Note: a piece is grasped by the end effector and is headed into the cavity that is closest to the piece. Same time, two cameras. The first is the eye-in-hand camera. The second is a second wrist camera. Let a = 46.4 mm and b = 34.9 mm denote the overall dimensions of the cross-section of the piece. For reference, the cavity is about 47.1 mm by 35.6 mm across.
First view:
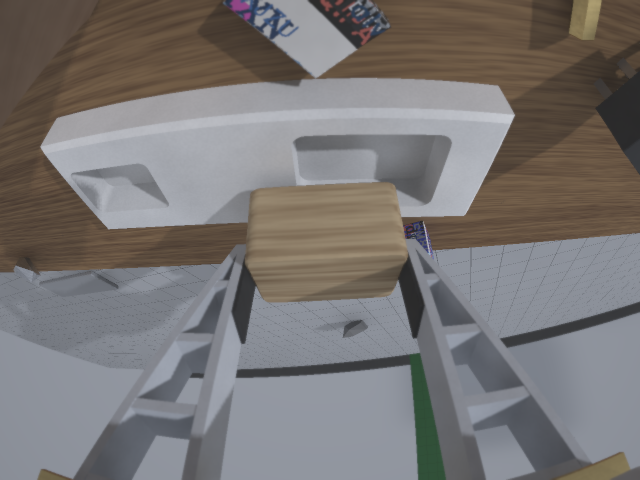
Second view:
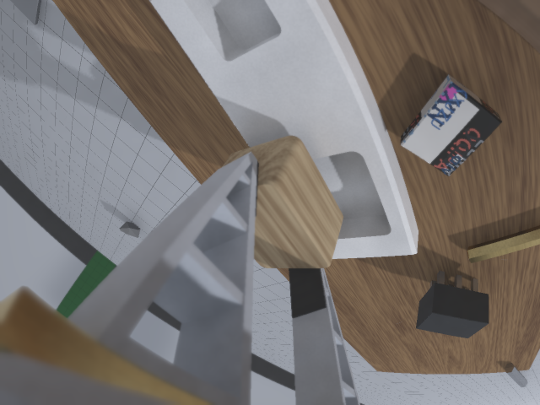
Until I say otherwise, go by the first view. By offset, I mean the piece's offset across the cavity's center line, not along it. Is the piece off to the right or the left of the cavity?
It's off to the left.
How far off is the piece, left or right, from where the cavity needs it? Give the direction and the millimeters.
16.3 mm left
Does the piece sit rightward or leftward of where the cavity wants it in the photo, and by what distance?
Leftward, 16.3 mm
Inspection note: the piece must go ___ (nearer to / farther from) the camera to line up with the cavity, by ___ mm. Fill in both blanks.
Nearer to, 15.6 mm
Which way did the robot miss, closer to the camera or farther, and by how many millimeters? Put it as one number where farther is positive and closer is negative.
+15.6 mm
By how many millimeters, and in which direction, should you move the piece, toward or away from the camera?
15.6 mm toward the camera
